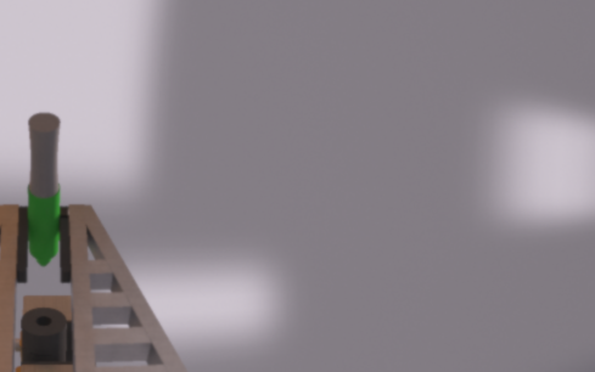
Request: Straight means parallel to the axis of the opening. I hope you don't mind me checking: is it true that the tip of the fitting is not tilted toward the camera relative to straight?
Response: Yes
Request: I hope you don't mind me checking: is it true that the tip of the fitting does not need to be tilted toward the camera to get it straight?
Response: No
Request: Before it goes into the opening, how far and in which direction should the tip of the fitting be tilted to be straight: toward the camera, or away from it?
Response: 17.8° toward the camera
